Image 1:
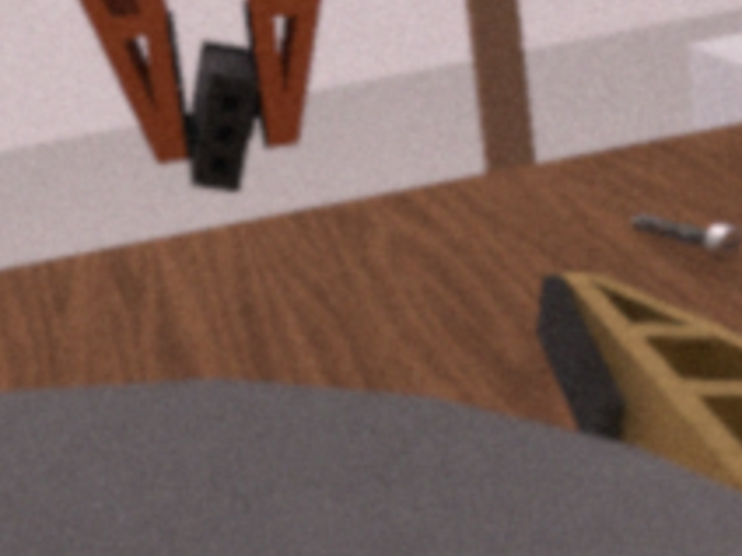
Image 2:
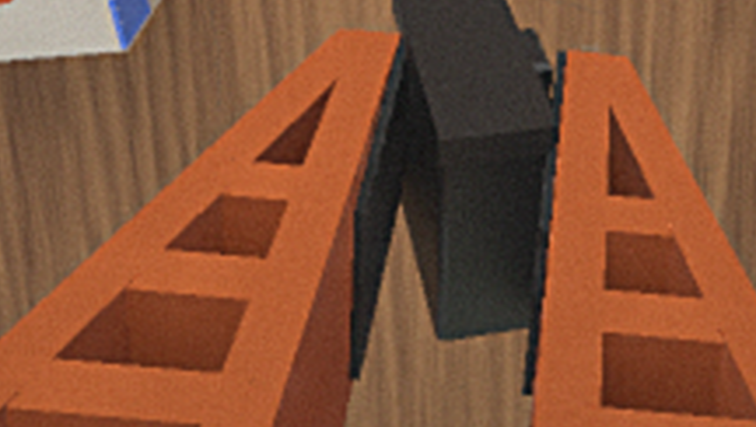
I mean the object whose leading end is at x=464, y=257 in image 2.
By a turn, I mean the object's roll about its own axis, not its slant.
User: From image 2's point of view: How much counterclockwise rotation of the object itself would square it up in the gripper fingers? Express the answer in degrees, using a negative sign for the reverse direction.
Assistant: -18
